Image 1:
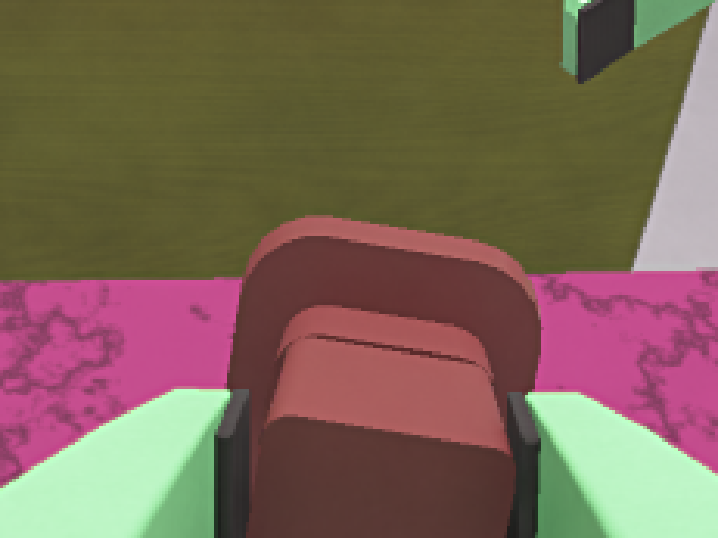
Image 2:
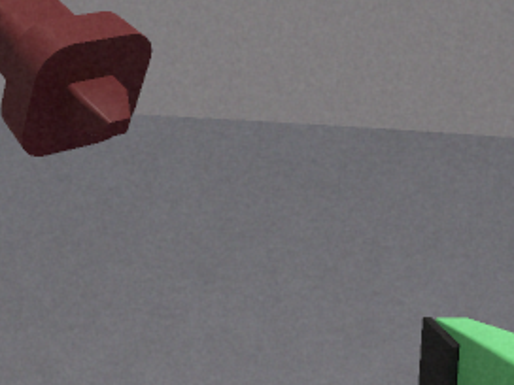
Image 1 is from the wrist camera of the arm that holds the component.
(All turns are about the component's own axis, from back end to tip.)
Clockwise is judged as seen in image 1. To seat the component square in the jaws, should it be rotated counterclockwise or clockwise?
counterclockwise
